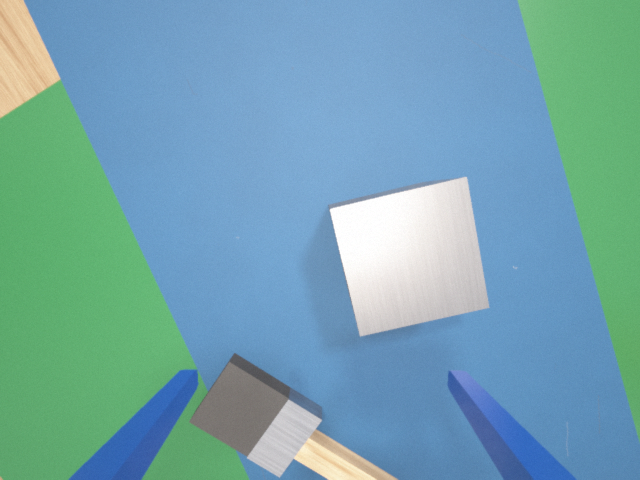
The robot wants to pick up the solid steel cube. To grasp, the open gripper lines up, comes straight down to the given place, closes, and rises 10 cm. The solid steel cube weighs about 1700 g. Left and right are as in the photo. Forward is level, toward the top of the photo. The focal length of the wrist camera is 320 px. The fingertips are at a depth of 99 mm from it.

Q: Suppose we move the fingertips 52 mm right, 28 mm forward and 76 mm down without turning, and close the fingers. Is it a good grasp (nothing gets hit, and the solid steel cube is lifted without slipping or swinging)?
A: No

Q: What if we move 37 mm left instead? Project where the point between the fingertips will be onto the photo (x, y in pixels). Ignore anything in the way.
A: (201, 376)

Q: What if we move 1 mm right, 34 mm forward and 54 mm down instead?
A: (325, 243)
